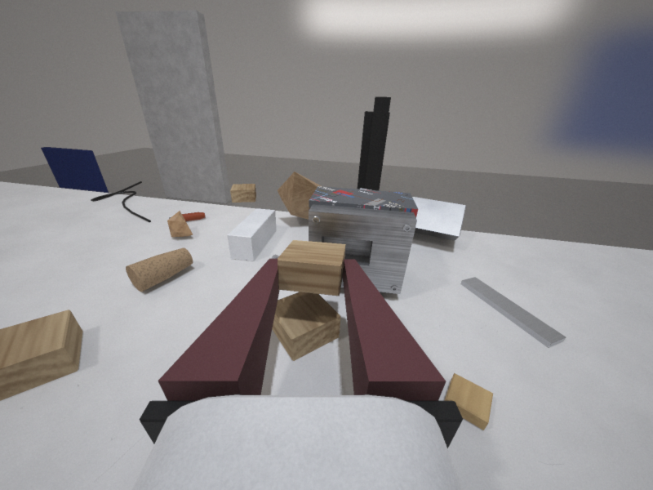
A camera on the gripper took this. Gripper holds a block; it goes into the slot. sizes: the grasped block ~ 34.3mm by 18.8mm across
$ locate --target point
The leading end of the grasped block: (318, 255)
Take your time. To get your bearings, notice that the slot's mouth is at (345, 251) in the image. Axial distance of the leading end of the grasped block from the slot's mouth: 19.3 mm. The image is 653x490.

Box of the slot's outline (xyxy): [320, 236, 372, 265]
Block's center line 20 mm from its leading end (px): (313, 267)
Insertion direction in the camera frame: [0.14, -0.48, 0.86]
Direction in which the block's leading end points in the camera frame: [0.14, -0.33, 0.93]

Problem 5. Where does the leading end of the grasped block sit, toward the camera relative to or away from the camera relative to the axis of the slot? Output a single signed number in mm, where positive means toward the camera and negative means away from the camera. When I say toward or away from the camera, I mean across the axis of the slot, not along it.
3.1

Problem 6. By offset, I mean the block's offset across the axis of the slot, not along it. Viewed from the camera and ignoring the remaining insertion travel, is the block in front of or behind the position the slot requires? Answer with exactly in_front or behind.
in_front

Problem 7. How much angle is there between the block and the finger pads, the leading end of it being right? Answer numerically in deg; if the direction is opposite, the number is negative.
9

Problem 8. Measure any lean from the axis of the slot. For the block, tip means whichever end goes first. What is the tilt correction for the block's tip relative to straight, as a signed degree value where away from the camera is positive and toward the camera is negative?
-9°

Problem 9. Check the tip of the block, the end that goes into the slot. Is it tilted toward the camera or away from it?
Away from it
